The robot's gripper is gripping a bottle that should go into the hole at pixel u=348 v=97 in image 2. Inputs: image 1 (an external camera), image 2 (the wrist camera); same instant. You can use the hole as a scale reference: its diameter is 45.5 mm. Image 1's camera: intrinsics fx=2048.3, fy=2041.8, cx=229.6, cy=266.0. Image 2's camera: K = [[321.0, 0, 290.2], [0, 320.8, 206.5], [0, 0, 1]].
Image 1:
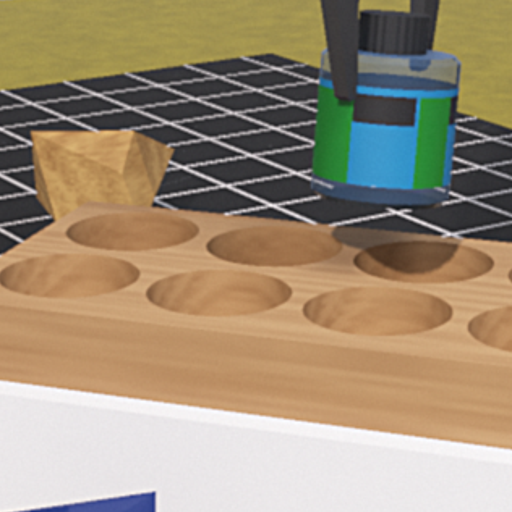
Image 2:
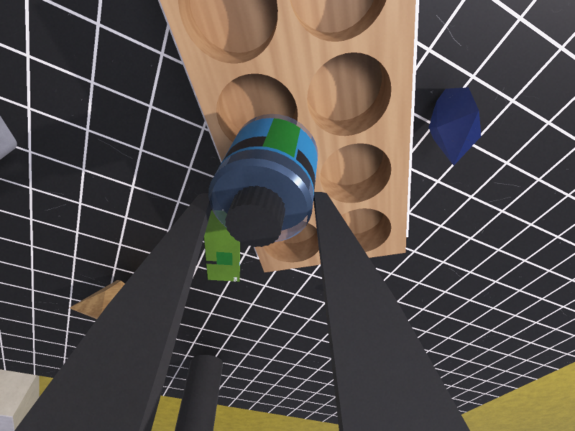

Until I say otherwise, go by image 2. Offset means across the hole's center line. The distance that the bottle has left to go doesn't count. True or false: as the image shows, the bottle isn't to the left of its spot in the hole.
False

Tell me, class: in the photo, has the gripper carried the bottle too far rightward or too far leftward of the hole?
It has carried it too far leftward.

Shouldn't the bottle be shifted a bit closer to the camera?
Yes

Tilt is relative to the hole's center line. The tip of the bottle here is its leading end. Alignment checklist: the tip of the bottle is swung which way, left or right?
right

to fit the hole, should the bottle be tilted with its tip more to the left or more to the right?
left

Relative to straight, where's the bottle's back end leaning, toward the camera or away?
It's leaning toward the camera.

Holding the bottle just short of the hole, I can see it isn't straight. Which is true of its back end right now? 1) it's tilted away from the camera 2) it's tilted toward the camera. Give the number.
2
